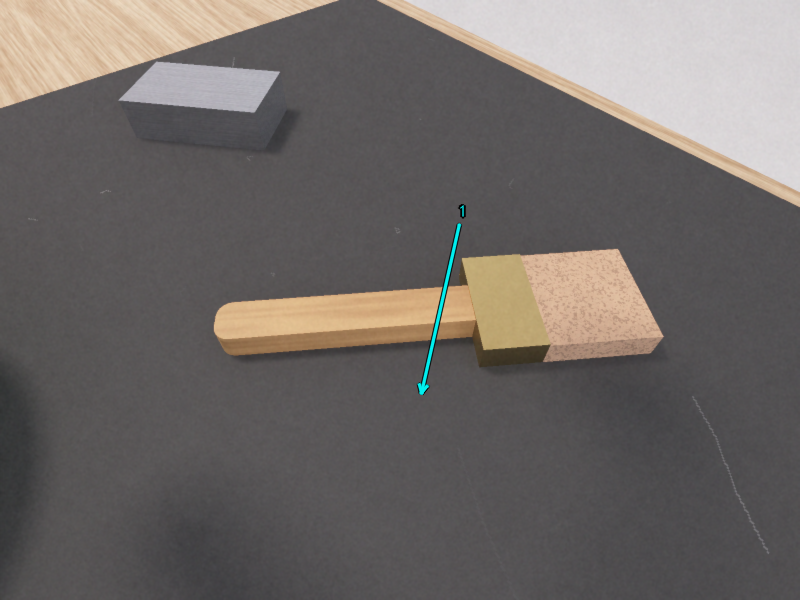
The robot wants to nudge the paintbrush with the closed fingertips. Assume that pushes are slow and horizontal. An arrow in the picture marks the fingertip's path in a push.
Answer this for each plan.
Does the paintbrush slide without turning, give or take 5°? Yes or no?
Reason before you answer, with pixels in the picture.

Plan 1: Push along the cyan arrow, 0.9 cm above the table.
Center of mass: [473, 310]
Path: [459, 224] to [421, 392]
Looking along the push, its line passes 1.4 cm right of the center of mass.
Pushing on the right turns it counterclockwise.
Answer: No
